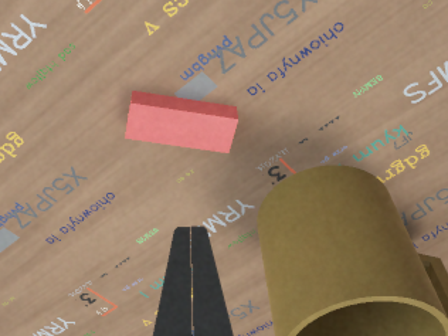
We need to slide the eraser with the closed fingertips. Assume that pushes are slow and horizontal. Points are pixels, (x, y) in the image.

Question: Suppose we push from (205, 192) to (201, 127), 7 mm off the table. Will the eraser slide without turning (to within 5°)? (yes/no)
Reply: no

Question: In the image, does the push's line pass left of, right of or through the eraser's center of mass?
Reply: Right of it

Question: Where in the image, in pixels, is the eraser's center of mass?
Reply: (181, 122)

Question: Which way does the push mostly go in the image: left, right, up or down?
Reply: up
